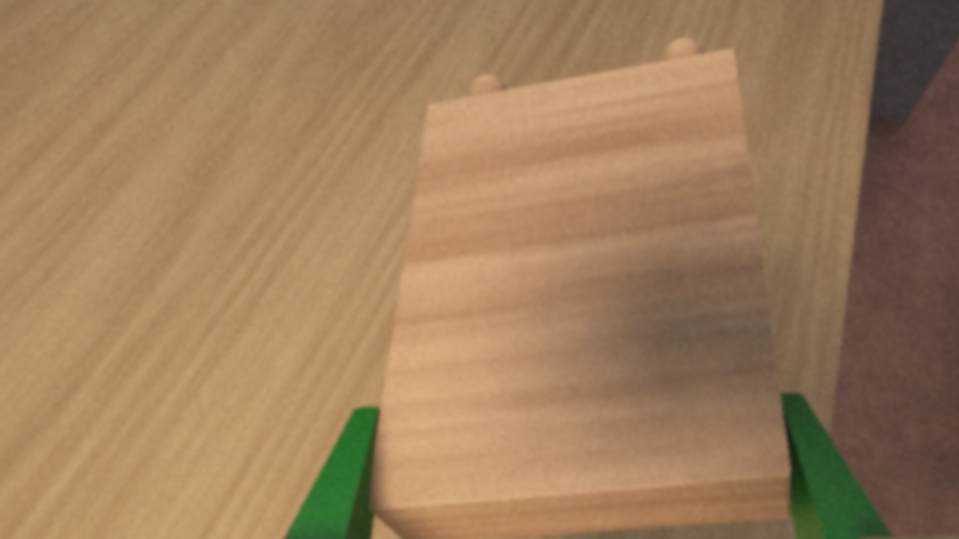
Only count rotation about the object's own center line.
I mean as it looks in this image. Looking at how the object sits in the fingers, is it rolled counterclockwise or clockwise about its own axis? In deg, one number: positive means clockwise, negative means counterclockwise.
-12

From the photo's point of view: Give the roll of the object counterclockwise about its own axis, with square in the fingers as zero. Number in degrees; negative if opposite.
+12

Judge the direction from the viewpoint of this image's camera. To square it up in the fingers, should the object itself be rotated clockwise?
Yes

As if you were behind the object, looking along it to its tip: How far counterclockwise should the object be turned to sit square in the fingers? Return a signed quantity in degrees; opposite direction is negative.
-12
